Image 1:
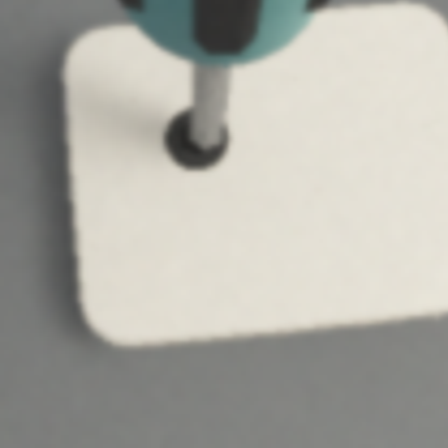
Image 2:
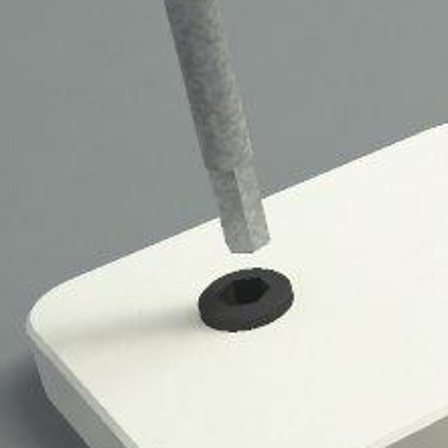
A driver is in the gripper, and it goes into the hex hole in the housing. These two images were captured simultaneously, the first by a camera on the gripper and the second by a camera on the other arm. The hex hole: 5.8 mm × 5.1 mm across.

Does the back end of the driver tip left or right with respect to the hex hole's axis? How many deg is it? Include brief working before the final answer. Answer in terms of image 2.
Tip at [248, 244]
20 mm back along its center line: [207, 71]
If it were straight, that would be at [209, 72]
The difference has a component of 2.2 px left
At about 10.31 px/mm, that's 2.2 / 10.31 = 0.2 mm
Its back end leans asin(0.2 / 20) = 1° that way, so its tip points right
Answer: 1° left

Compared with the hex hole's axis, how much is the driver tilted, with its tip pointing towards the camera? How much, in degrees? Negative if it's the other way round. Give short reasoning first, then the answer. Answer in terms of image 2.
Tip at [248, 244]
20 mm back along its center line: [207, 71]
If it were straight, that would be at [209, 72]
The difference has a component of 2.0 px farther from the camera
At about 4.22 px/mm, that's 2.0 / 4.22 = 0.5 mm
Its back end leans asin(0.5 / 20) = 1° that way, so its tip points closer to the camera
Answer: 1

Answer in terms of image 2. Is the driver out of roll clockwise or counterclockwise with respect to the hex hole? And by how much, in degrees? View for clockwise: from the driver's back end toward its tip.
13° clockwise
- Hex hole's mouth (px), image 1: [196, 137]
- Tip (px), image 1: [207, 133]
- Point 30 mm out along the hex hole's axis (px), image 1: [200, 83]
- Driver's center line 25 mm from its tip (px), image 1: [211, 83]
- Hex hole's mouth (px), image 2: [244, 291]
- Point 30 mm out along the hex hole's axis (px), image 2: [184, 35]
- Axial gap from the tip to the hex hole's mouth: 5.7 mm
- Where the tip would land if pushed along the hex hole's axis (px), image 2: [259, 289]
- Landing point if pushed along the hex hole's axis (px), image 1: [206, 142]

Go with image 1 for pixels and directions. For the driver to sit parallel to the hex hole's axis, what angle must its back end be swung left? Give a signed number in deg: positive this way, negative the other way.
0

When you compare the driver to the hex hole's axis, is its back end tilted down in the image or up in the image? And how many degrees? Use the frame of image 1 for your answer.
1° up
